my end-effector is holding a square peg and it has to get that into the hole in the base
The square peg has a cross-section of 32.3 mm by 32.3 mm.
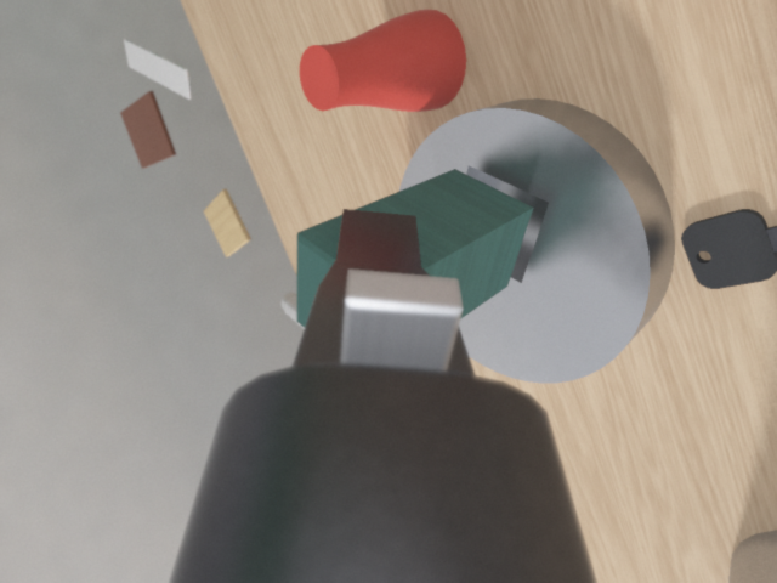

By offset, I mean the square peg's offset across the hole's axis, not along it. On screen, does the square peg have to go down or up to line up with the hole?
Down
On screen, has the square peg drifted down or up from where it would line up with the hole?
Up
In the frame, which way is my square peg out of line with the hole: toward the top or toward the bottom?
top
